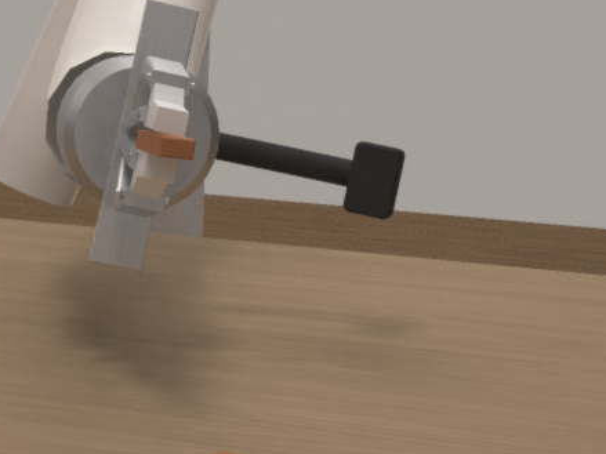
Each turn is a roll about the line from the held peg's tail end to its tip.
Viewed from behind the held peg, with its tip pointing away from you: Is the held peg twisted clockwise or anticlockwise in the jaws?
Clockwise
